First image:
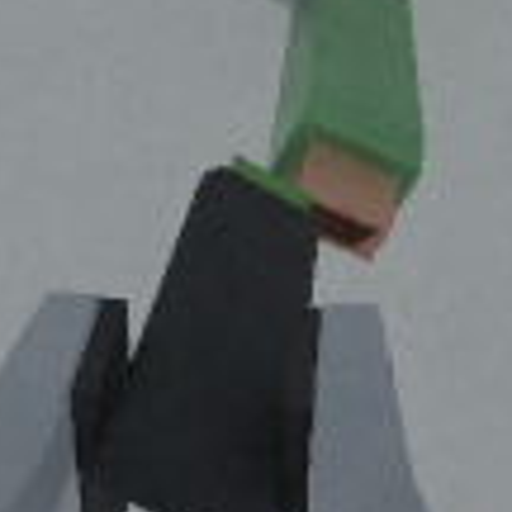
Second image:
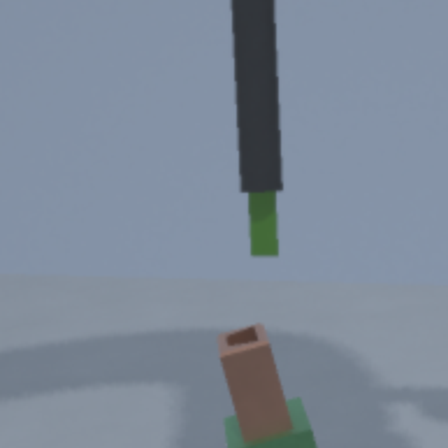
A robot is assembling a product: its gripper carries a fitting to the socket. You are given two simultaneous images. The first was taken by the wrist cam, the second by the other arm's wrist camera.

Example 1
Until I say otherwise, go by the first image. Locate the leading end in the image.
[264, 185]
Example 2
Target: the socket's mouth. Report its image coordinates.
[335, 226]
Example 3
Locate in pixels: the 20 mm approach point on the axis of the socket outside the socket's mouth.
[319, 326]
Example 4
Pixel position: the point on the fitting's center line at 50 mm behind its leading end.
[216, 385]
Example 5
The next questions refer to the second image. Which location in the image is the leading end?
[264, 254]
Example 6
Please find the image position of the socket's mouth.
[241, 337]
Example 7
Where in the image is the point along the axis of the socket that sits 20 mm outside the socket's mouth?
[197, 180]
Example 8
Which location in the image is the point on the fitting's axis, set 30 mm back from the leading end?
[253, 18]
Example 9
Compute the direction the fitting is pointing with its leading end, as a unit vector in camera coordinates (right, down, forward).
[0.03, 0.98, 0.18]
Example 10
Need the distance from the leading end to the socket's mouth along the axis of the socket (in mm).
7.6 mm
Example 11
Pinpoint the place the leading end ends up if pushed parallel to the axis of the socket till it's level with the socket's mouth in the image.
[280, 309]
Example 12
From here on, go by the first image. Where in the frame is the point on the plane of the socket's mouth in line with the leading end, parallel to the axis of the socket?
[272, 151]
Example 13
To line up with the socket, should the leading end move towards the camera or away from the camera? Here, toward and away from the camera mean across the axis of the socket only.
away
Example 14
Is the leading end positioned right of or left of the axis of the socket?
left
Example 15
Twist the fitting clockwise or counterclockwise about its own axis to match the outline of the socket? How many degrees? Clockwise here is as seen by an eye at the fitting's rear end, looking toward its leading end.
counterclockwise, 3.3 deg
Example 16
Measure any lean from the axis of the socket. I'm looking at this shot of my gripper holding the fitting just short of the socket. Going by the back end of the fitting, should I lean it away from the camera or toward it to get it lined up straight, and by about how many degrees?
Away from the camera, 13.0°
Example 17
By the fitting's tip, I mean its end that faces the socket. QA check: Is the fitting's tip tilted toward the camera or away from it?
The tip is tilted 13.0° away from the camera.
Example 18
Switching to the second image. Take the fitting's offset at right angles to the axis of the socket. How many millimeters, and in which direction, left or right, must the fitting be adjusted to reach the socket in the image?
5.7 mm, left
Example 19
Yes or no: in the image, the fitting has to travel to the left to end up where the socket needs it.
Yes
